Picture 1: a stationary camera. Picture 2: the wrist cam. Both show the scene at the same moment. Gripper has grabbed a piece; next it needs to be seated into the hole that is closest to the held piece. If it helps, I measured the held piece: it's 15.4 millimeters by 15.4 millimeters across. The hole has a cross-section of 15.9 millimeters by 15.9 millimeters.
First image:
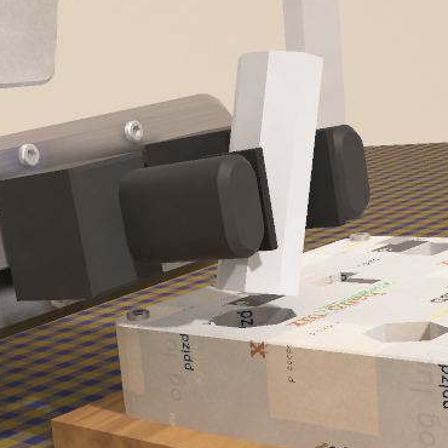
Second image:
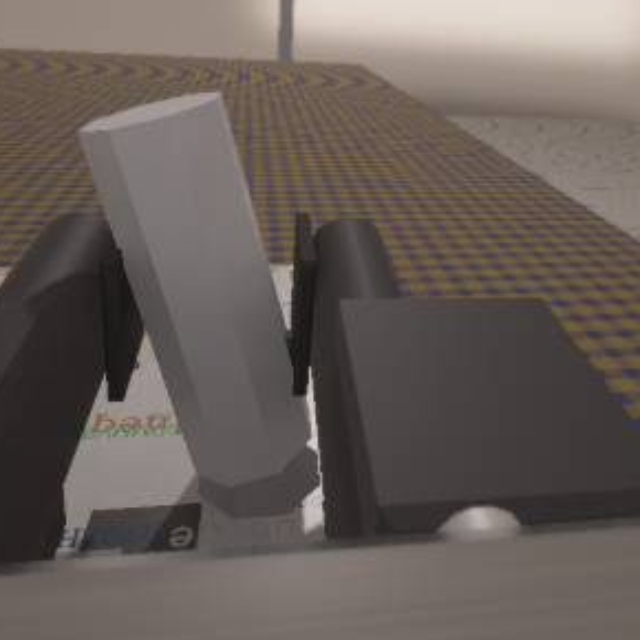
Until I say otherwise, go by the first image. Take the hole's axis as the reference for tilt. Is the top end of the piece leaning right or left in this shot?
Right.
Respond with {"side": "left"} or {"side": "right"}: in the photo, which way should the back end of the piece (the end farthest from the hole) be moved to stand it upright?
{"side": "left"}
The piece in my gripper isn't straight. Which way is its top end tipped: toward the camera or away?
Away from the camera.
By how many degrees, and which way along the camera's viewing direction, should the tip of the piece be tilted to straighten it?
12° away from the camera
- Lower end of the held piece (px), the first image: [255, 292]
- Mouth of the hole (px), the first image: [254, 316]
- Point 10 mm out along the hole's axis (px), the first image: [250, 268]
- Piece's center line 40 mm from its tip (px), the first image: [276, 89]
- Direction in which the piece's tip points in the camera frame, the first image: [-0.08, 0.99, 0.10]
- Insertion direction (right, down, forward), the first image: [0.14, 0.96, 0.25]
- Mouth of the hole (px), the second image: [260, 471]
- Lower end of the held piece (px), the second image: [254, 438]
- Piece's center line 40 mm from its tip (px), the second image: [167, 159]
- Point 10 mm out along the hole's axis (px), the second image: [261, 406]
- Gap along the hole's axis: 5 mm
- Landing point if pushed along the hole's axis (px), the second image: [254, 469]
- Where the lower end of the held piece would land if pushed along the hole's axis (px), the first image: [257, 316]
